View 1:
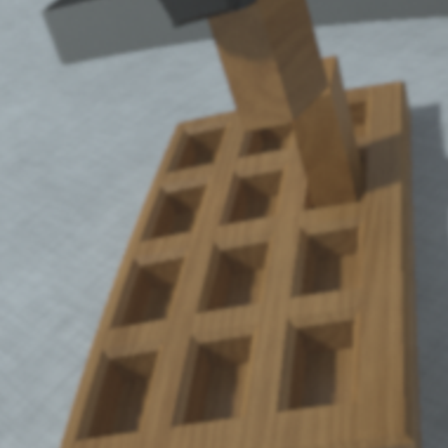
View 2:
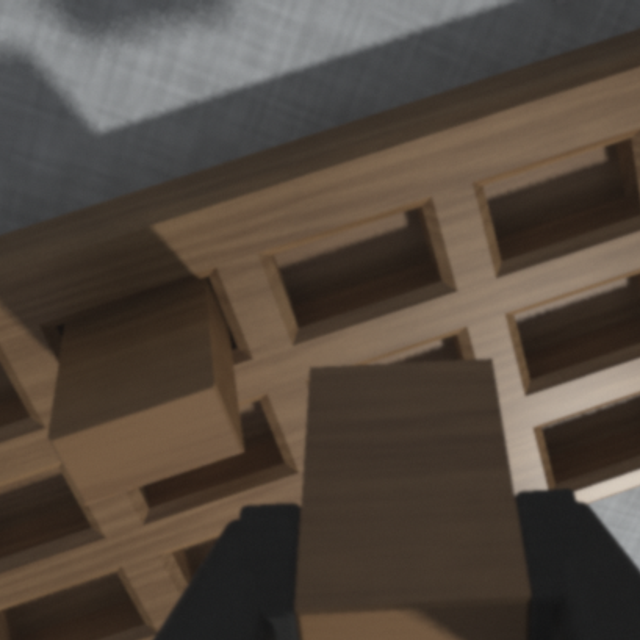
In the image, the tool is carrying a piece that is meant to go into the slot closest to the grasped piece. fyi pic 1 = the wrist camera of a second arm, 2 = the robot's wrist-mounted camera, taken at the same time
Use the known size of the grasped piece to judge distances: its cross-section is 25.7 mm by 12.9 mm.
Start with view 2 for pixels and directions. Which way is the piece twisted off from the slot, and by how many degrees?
Clockwise, 12°

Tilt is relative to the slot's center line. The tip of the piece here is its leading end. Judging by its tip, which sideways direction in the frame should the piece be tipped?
Left

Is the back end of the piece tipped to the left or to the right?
left

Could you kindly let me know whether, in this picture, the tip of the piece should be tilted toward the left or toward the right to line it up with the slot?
The tip should be tilted toward the left.

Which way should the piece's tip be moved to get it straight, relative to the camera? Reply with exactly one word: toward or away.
away

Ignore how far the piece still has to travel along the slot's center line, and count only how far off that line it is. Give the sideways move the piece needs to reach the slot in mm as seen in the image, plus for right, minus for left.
+0.9 mm

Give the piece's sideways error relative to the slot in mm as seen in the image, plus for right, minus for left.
-0.9 mm

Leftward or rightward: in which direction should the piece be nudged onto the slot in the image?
Rightward
